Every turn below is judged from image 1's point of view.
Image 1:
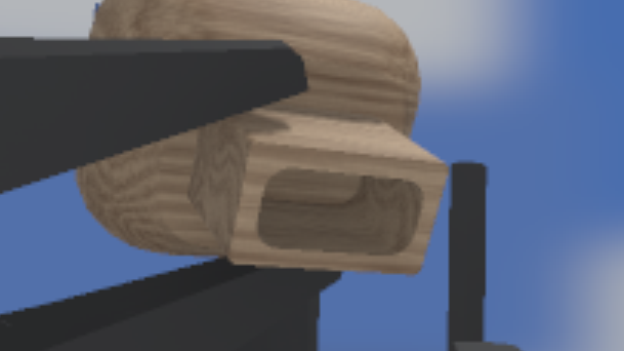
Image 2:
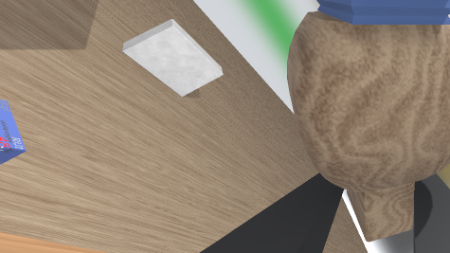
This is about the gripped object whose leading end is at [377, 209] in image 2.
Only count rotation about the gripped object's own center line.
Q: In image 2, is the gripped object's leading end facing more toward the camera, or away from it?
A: away
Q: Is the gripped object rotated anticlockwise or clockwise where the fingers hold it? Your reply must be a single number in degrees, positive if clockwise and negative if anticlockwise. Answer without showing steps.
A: 25
